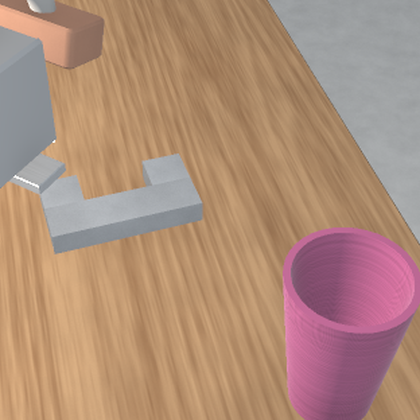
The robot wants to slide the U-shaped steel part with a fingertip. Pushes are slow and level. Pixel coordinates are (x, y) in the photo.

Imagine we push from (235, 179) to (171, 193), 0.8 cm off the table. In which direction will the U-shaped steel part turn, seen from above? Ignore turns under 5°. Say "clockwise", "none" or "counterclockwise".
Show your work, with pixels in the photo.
In the photo, it goes mostly left.
The center of mass is at (121, 205).
The push's line passes through the center of mass.
Pushing left, through the center of mass, slides it with almost no turn.
Answer: none
